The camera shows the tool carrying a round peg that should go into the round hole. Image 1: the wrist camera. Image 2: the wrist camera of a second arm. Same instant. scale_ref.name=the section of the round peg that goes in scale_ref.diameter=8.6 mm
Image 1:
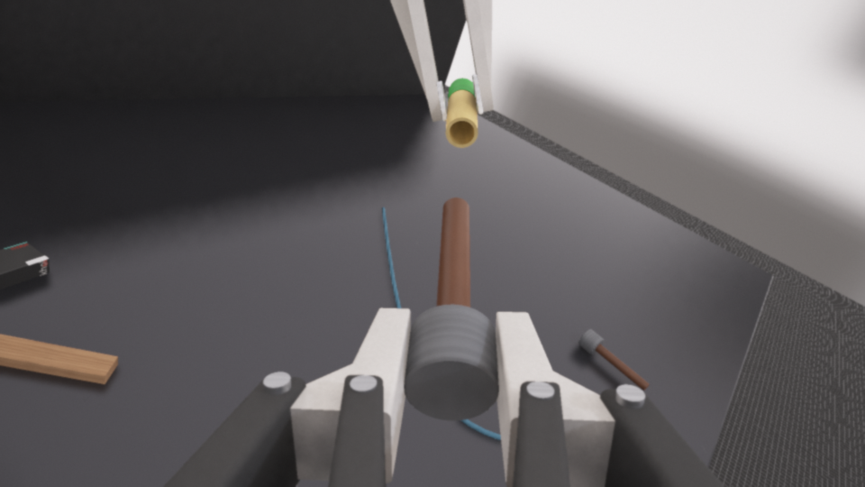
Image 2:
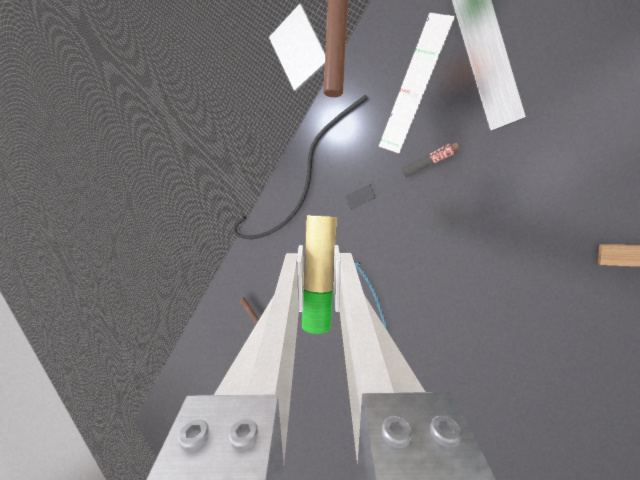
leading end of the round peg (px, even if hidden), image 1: (456, 208)
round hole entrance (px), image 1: (461, 132)
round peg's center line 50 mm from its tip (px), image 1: (453, 312)
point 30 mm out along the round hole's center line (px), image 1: (461, 166)
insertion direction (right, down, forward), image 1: [0.05, -0.57, 0.82]
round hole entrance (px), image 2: (321, 216)
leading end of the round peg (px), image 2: (333, 93)
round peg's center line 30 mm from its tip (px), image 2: (337, 20)
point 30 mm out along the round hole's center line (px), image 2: (325, 146)
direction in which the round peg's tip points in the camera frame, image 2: [-0.05, 0.99, 0.10]
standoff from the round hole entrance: 53 mm
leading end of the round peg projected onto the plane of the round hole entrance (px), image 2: (326, 216)
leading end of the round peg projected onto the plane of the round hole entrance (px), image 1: (457, 141)
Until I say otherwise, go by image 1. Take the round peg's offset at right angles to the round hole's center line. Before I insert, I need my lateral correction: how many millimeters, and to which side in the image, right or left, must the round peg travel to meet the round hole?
2 mm, right
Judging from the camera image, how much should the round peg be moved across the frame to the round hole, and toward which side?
2 mm toward the right
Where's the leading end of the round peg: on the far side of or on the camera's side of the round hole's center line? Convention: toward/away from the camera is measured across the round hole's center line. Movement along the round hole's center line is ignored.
far side
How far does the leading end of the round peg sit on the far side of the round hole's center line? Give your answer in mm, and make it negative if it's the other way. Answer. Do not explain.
4
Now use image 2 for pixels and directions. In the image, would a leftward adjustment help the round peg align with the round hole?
Yes
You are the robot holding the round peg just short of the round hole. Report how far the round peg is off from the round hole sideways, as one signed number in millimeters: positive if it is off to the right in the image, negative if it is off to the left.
+2 mm
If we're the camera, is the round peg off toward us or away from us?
away from us
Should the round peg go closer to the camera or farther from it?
Closer
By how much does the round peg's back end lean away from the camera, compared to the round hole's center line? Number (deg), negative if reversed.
0
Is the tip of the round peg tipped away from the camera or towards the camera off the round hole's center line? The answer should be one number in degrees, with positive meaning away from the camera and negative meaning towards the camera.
0
